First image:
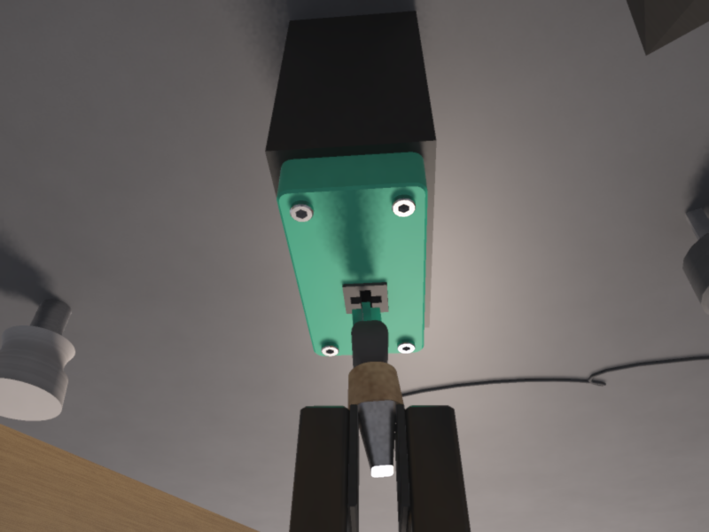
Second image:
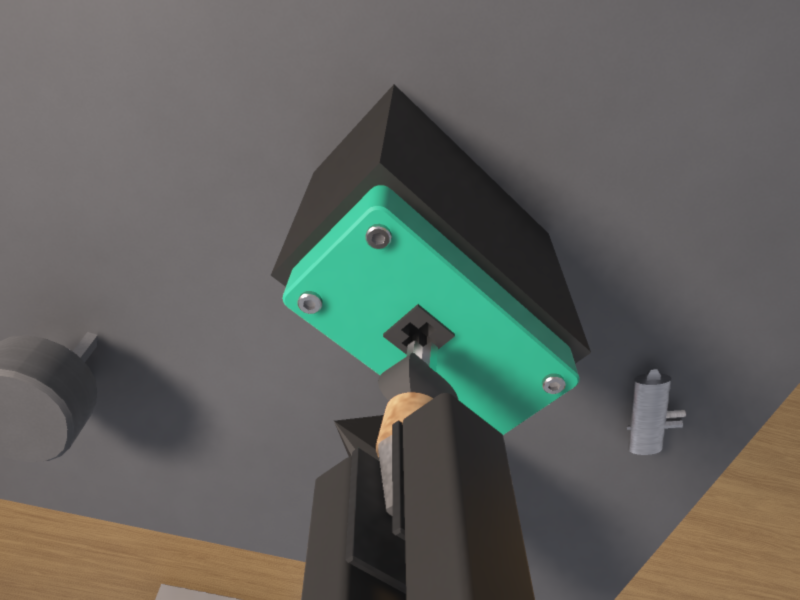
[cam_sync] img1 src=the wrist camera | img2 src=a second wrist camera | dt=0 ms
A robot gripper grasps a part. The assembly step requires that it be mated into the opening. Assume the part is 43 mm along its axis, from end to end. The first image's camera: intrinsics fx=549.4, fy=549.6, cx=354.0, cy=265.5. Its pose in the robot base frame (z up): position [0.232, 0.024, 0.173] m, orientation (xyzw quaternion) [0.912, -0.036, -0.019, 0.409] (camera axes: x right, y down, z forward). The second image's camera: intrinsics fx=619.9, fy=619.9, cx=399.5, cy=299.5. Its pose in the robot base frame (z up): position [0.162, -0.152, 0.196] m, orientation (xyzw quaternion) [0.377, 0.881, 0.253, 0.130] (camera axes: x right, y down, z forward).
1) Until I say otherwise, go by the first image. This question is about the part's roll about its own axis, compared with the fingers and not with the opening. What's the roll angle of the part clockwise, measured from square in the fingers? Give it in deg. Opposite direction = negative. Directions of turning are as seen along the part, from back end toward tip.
0

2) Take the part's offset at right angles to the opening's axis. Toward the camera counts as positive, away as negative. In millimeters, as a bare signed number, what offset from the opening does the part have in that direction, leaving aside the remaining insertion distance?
1

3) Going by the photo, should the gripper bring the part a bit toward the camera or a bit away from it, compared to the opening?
A bit away from the camera, 1 mm.

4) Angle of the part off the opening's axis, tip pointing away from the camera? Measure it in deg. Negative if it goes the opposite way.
0

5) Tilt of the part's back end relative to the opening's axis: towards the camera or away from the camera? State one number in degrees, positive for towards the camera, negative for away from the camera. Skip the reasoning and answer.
0

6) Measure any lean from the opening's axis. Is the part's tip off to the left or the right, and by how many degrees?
The left, 4°

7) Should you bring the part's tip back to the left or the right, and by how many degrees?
The right, 4°

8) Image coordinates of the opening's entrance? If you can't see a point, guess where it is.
(366, 300)

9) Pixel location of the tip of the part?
(365, 310)

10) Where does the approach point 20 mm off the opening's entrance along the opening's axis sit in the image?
(366, 363)

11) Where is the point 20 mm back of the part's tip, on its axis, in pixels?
(372, 377)

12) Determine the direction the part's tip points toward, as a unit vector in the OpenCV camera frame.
[-0.07, -0.75, 0.66]

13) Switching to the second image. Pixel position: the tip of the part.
(422, 351)

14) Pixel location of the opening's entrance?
(418, 336)

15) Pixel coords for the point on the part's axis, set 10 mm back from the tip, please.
(419, 382)

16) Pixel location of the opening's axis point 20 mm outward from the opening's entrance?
(417, 394)

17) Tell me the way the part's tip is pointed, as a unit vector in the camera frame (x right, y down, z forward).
[0.10, -0.58, 0.81]

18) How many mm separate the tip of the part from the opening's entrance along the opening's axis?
5 mm

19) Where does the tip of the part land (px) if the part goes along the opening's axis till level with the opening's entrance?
(422, 339)

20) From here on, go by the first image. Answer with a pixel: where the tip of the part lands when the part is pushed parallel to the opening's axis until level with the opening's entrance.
(365, 296)
